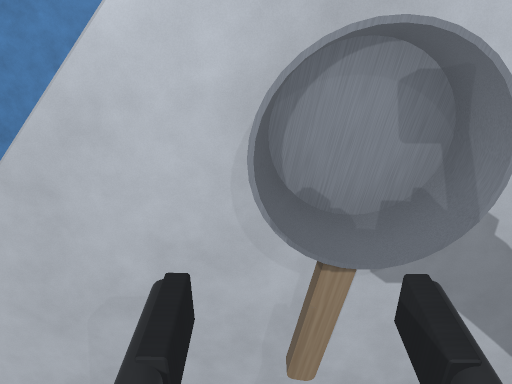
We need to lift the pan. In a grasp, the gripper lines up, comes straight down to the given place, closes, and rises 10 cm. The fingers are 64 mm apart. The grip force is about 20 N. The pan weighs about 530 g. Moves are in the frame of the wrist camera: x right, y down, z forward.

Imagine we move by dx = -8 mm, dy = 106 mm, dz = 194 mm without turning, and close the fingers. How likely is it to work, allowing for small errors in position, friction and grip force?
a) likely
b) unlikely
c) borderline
b

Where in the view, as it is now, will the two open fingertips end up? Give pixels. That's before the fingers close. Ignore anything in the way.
(223, 358) and (299, 359)

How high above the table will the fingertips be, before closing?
24 mm

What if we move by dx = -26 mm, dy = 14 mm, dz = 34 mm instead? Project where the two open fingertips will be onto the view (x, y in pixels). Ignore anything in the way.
(141, 308) and (300, 309)

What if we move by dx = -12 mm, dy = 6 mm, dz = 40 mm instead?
(180, 283) and (333, 284)

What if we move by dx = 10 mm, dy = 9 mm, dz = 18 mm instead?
(229, 307) and (408, 308)

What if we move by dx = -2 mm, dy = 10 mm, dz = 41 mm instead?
(204, 294) and (356, 295)

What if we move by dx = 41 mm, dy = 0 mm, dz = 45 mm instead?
(305, 267) and (453, 268)

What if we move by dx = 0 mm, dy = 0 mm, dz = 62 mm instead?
(214, 260) and (348, 261)

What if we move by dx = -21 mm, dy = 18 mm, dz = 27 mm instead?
(150, 324) and (316, 325)
